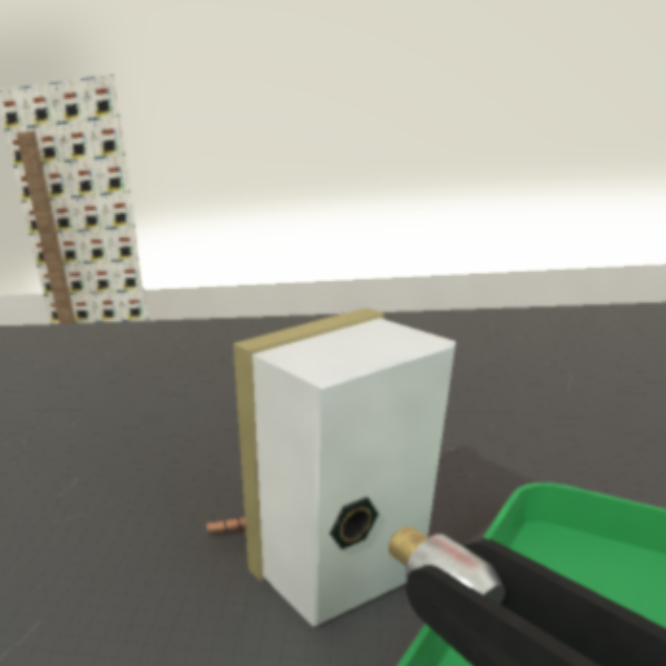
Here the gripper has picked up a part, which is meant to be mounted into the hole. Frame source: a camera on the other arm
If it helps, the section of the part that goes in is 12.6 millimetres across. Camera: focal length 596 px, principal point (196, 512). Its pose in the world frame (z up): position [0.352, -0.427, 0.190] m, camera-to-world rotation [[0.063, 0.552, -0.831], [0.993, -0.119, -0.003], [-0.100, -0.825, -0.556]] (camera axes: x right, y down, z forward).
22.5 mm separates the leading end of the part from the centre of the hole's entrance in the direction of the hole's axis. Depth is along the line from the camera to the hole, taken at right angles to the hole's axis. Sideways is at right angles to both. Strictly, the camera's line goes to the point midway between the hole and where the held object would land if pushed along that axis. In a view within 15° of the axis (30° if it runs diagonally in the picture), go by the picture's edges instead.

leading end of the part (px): (398, 539)
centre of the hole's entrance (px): (355, 524)
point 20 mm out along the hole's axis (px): (391, 550)
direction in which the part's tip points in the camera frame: [-0.45, -0.46, 0.76]
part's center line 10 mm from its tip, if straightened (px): (419, 553)
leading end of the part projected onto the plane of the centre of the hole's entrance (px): (356, 510)
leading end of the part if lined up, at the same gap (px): (396, 554)
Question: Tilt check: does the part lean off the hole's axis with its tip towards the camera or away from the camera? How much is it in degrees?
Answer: 0°
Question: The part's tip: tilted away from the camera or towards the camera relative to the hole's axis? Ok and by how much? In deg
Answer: 0°
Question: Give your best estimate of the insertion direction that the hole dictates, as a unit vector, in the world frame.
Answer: [-0.92, -0.40, 0.00]
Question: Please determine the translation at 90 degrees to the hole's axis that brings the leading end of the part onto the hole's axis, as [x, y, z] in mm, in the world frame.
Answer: [0.0, -0.1, -6.7]
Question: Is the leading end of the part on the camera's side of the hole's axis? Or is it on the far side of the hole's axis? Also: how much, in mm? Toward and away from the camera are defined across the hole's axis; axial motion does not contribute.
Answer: 4.8 mm to the camera's side
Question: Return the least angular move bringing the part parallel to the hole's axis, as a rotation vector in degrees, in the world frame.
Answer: [0, 0, 0]
